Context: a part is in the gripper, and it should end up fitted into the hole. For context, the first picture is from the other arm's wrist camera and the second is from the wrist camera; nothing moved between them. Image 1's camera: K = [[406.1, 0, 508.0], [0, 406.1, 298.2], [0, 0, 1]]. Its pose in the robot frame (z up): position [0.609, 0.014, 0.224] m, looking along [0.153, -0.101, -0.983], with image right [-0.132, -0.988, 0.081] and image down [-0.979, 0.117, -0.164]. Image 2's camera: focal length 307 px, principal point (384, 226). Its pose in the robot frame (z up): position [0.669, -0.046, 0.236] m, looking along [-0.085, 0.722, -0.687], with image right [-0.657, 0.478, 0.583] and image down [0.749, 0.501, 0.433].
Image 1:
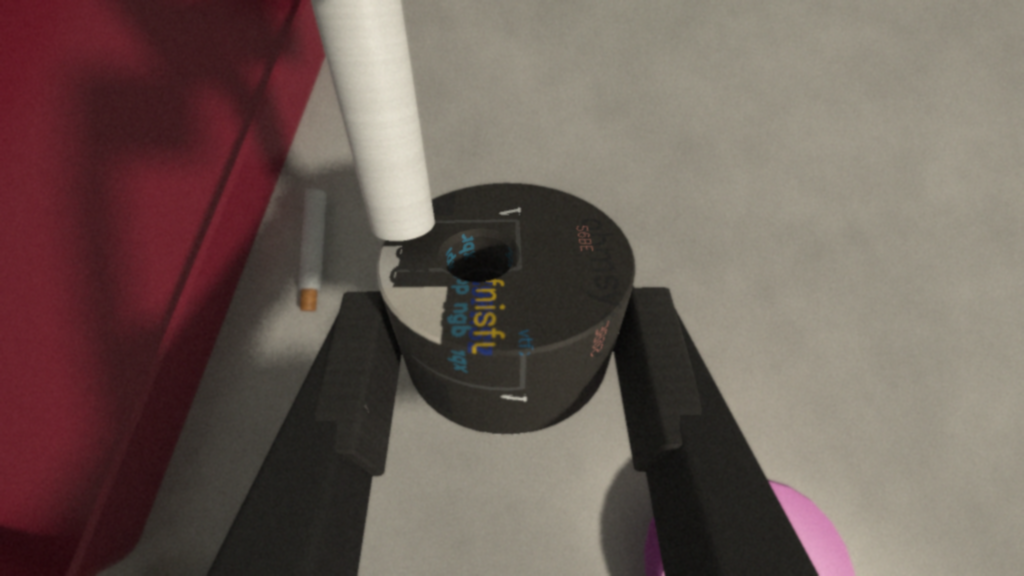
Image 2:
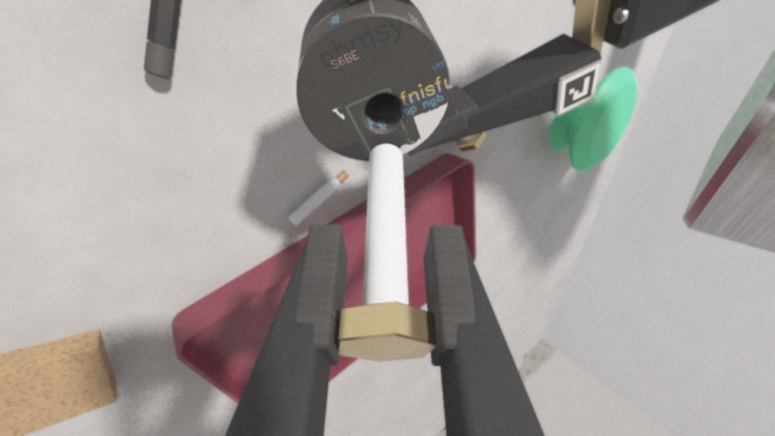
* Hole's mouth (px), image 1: (478, 253)
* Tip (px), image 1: (403, 224)
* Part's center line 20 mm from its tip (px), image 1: (381, 118)
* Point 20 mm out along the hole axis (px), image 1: (471, 157)
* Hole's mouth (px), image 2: (384, 114)
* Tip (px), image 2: (386, 157)
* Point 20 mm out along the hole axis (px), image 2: (392, 150)
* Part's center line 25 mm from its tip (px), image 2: (385, 209)
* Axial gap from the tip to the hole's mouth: 3.2 mm
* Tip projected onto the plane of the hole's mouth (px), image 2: (385, 151)
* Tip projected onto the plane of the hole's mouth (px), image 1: (406, 237)
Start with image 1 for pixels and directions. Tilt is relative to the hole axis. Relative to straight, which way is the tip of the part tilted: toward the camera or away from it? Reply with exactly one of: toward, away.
toward
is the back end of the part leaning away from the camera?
yes
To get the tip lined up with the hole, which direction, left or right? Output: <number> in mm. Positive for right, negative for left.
+13.6
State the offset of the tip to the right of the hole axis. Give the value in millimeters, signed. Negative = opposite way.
-13.6
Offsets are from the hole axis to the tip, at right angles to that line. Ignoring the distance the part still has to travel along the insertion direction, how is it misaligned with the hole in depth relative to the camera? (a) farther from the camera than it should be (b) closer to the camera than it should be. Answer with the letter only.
a
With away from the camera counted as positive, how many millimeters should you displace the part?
-8.3 mm
